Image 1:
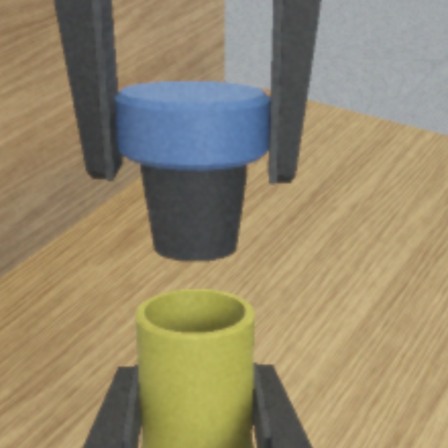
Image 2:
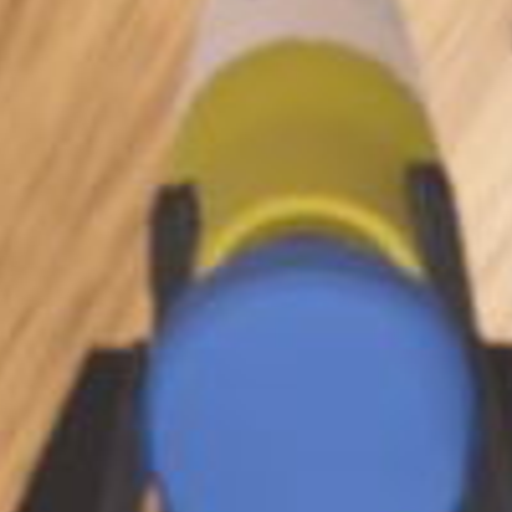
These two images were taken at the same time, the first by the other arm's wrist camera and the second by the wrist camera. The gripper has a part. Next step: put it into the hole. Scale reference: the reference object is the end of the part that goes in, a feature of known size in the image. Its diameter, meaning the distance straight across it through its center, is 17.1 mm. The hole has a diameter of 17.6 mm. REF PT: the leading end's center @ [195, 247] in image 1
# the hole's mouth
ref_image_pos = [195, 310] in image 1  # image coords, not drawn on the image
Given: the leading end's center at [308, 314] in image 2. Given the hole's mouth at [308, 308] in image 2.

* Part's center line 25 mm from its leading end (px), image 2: [310, 436]
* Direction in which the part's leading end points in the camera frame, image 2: [-0.08, -0.39, 0.92]
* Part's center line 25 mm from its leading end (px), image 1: [193, 92]
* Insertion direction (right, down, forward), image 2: [-0.08, -0.39, 0.92]
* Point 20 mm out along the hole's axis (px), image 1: [193, 196]
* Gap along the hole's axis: 10 mm
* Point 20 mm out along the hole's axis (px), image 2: [310, 394]
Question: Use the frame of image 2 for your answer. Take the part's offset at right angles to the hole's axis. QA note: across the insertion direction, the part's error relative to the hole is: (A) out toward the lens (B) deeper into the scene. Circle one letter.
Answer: A
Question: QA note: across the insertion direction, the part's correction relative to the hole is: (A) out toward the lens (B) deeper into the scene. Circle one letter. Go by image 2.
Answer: B
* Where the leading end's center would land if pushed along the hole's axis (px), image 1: [196, 303]
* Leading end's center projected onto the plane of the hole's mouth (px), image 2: [307, 274]
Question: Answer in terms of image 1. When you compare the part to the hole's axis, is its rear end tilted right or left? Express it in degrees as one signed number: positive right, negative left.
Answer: 0
